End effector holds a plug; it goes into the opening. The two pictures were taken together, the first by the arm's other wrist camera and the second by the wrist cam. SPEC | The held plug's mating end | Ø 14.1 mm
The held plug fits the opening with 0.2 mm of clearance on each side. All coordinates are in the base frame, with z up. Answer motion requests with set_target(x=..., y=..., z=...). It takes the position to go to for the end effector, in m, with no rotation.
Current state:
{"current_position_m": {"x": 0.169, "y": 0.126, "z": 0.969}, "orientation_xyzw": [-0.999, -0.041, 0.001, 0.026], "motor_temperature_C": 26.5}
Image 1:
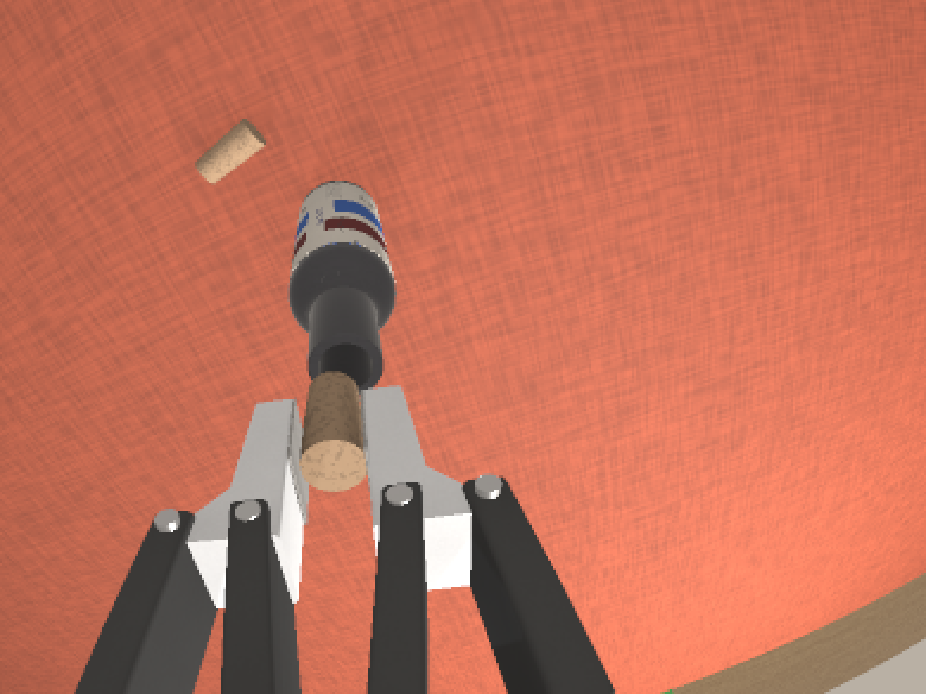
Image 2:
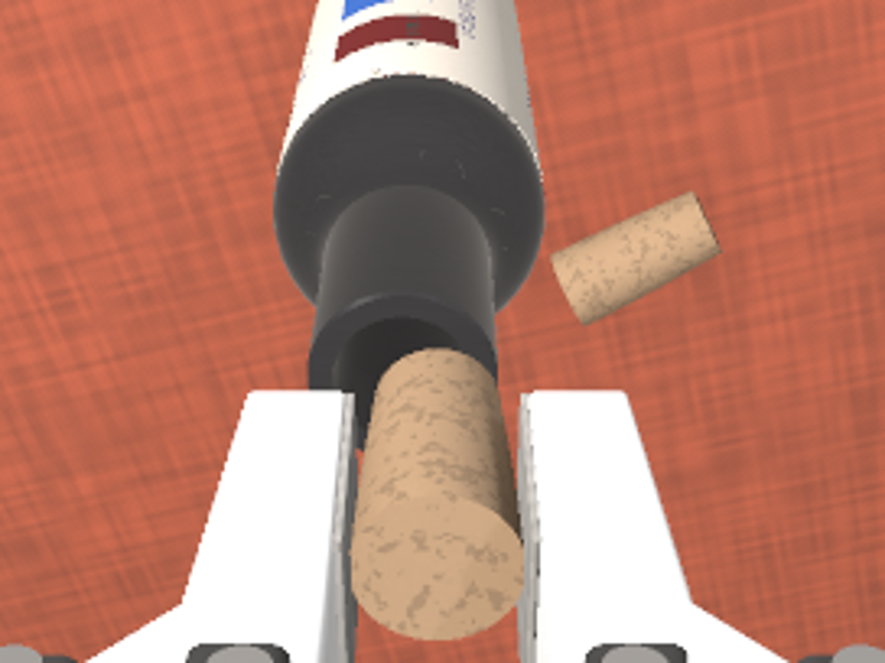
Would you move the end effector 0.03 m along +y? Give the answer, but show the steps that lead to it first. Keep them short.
Now at {"x": 0.169, "y": 0.126, "z": 0.969}
Move by {"x": 0.000, "y": 0.030, "z": 0.000}
x: 0.169 + 0.000 = 0.169
y: 0.126 + 0.030 = 0.156
z: 0.969 + 0.000 = 0.969
So: set_target(x=0.169, y=0.156, z=0.969)
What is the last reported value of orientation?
[-0.999, -0.041, 0.001, 0.026]
